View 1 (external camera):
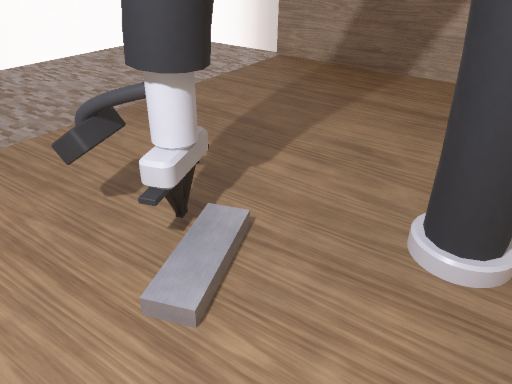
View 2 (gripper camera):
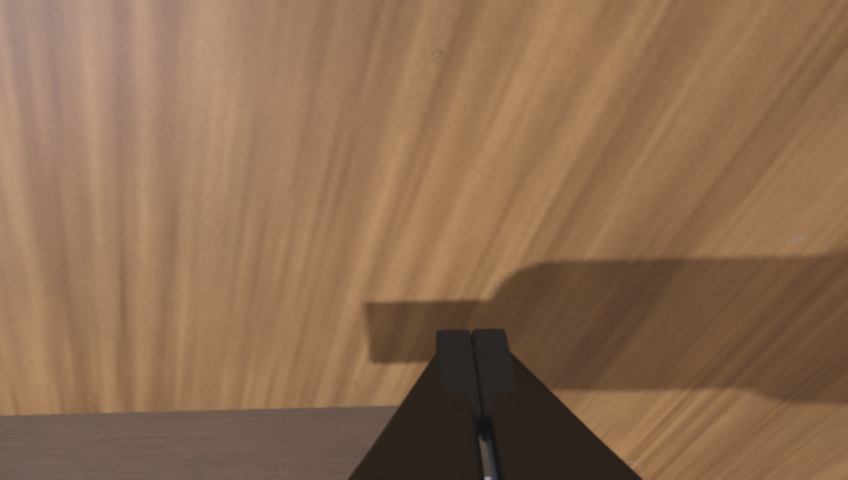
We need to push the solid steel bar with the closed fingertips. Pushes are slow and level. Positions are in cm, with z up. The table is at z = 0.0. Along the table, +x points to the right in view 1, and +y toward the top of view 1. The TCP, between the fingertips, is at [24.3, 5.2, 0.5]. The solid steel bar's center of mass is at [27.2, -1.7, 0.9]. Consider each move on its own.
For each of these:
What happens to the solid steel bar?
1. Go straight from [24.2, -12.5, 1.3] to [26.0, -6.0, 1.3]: It slides along with almost no turn.
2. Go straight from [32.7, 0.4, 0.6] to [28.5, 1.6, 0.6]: It slides, and turns counterclockwise by about 15° (seen from above).
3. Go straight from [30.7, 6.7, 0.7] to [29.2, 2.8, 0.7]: It slides along with almost no turn.
